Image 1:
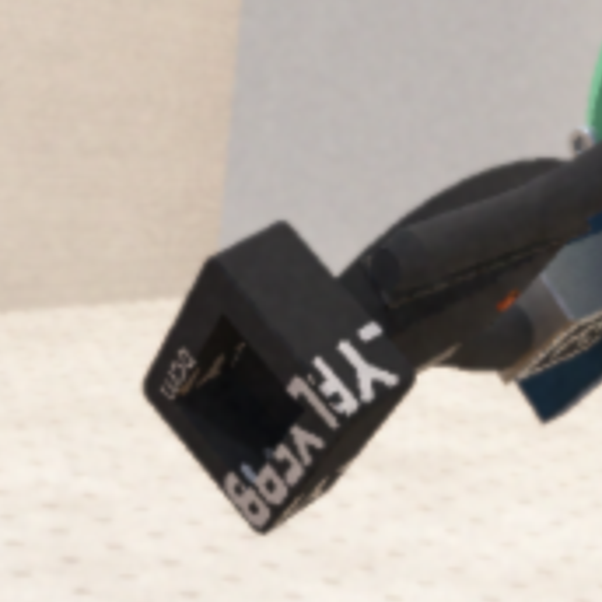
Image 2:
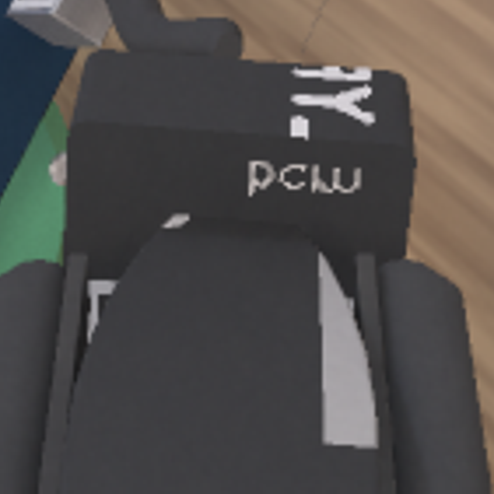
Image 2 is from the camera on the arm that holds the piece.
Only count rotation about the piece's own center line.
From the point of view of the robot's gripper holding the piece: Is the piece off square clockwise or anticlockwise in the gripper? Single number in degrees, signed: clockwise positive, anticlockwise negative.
+4
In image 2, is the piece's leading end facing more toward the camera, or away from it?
away
